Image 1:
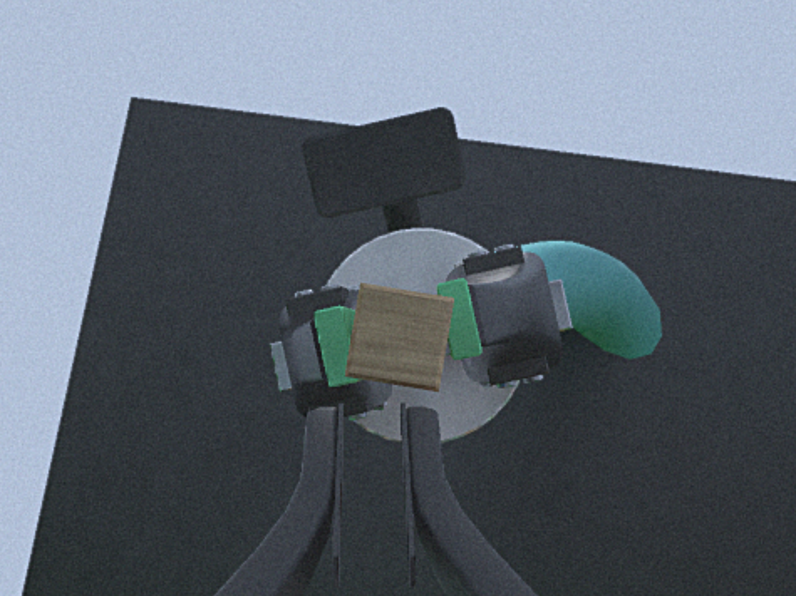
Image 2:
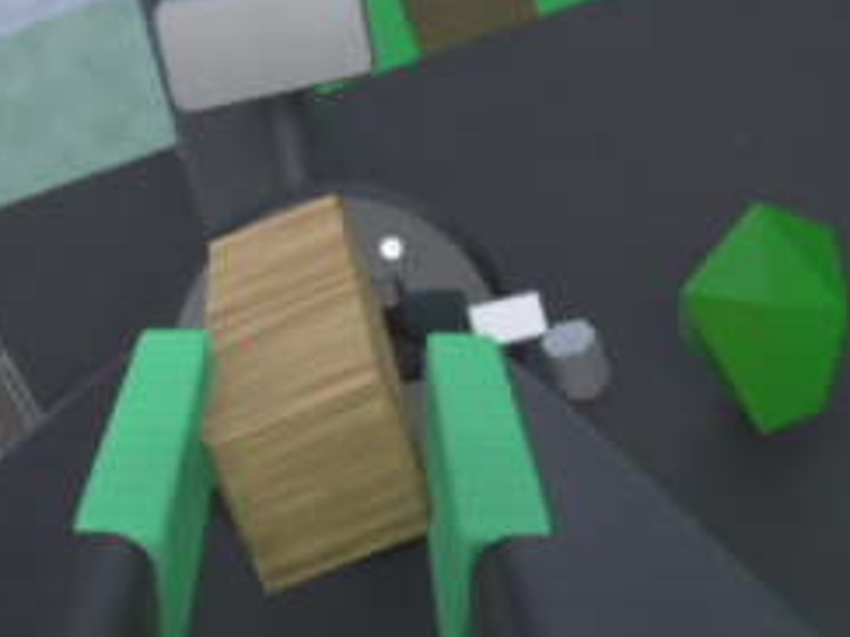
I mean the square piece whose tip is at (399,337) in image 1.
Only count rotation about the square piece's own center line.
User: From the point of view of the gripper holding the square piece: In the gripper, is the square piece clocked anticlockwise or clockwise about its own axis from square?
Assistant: anticlockwise
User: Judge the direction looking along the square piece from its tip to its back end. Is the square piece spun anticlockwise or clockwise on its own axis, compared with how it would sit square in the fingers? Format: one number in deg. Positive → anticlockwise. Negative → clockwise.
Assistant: -21.8
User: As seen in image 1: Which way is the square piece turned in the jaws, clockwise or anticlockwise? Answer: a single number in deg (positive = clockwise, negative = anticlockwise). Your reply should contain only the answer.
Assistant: +21.8
